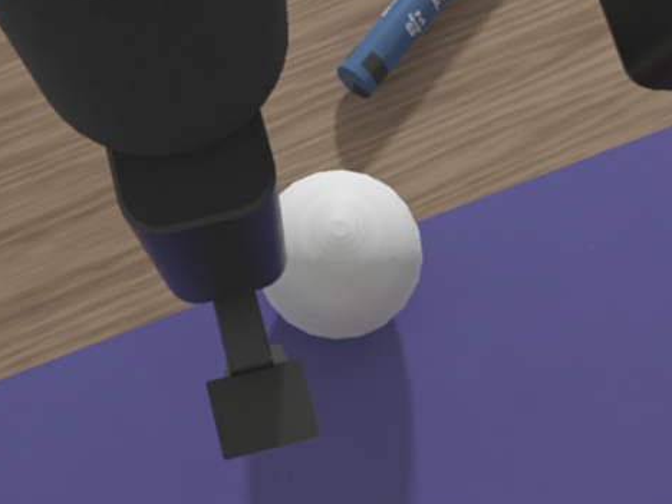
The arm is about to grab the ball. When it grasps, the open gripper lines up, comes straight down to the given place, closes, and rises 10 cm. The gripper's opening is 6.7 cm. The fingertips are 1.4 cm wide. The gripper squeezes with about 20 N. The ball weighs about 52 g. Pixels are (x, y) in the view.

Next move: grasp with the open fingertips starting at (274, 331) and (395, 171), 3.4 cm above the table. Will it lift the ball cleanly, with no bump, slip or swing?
Yes.
